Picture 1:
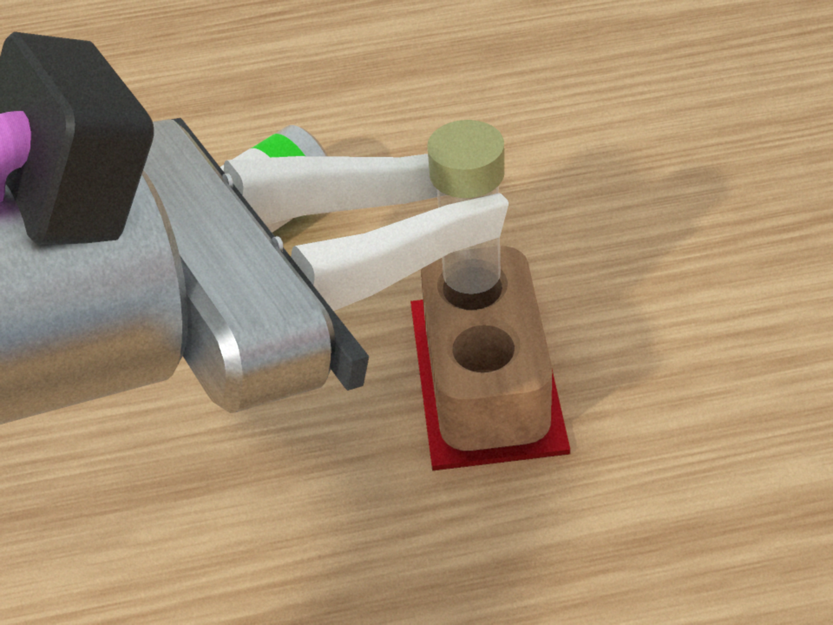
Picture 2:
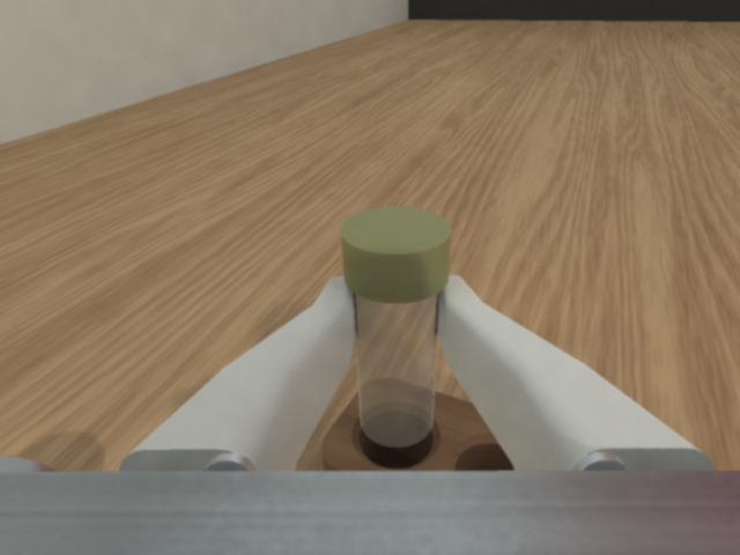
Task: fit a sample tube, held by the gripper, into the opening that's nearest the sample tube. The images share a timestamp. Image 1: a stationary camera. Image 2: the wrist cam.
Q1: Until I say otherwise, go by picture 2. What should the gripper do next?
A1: It's lined up and straight, so guide it straight in.
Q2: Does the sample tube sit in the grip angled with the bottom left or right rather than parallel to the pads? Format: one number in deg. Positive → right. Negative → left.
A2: 0
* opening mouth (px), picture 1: (472, 284)
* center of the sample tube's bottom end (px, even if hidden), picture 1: (471, 274)
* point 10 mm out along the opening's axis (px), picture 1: (471, 265)
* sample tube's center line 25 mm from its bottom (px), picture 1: (469, 224)
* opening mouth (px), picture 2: (395, 433)
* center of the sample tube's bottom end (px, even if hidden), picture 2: (396, 420)
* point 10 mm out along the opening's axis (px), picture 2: (395, 408)
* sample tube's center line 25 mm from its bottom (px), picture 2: (396, 352)
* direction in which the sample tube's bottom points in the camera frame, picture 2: [0.03, 0.86, 0.52]
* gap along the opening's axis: 5.3 mm
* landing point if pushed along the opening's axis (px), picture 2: (396, 433)
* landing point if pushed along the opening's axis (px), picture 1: (472, 284)
